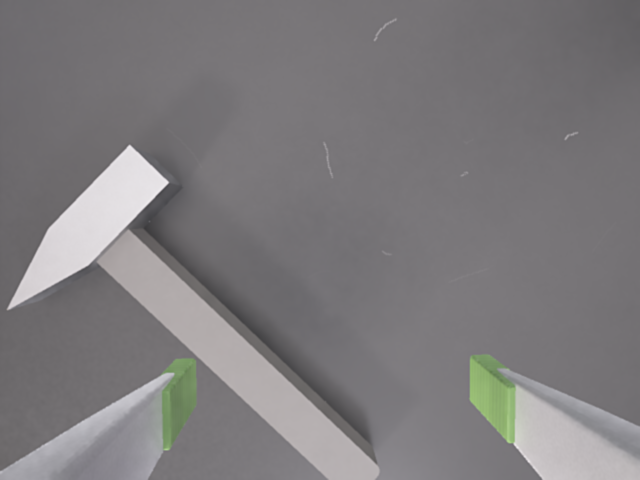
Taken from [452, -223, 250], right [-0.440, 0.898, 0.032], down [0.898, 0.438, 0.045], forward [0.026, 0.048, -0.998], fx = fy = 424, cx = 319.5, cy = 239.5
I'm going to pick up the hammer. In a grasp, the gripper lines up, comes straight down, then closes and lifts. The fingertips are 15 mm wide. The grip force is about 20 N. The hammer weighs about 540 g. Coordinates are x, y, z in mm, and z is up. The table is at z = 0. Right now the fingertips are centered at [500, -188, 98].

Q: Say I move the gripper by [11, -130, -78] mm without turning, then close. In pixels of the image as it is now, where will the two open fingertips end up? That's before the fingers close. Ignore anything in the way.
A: [2, 241] and [192, 240]

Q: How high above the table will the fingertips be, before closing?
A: 20 mm

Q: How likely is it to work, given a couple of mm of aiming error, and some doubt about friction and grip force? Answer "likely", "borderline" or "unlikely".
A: borderline

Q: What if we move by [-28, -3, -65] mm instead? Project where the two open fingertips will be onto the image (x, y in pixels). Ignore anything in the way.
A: [247, 283] and [440, 282]

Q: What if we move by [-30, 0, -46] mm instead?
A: [249, 288] and [460, 286]

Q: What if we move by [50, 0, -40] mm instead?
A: [172, 444] and [388, 440]

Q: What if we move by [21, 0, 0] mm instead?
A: [171, 434] and [443, 429]

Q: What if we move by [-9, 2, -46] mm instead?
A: [234, 330] and [445, 327]

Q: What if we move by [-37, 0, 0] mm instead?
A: [241, 290] and [514, 288]
